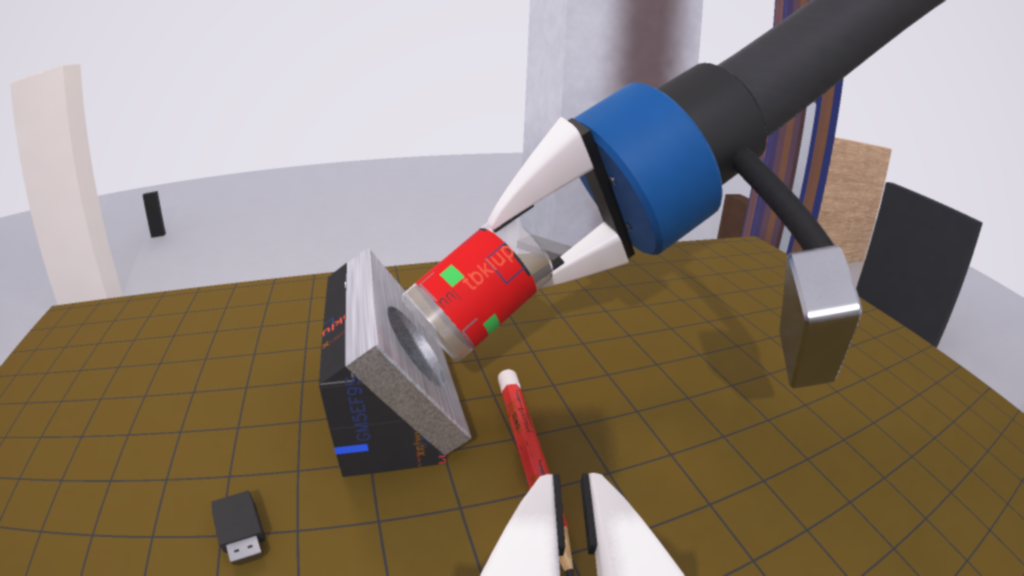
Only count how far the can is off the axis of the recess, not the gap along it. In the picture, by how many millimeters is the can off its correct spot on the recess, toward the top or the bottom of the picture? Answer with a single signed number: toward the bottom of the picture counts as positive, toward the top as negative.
-3.4 mm
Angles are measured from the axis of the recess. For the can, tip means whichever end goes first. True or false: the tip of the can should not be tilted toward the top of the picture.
False
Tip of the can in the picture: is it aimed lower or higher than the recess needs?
lower
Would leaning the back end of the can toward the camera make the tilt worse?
No
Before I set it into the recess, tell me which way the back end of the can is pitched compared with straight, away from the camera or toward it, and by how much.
Away from the camera by 14°
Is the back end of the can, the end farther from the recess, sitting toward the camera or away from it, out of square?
Away from it
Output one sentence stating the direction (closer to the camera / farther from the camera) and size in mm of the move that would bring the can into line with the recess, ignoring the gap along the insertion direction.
Move it 3.3 mm closer to the camera.
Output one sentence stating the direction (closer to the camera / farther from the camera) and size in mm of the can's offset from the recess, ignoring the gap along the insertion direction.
The can is 3.3 mm farther from the camera.
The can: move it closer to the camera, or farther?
Closer
